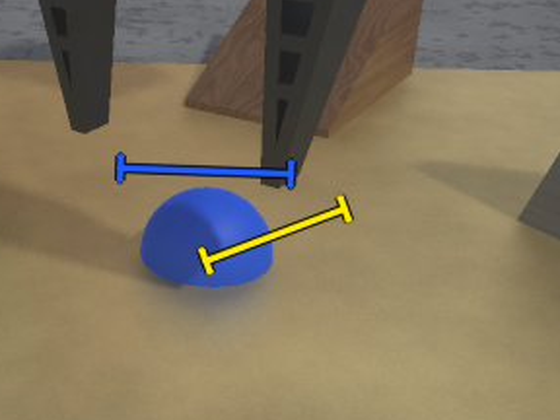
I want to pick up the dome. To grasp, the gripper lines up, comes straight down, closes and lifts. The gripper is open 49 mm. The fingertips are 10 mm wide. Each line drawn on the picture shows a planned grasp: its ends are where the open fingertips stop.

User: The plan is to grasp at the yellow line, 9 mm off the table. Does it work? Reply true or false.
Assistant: false
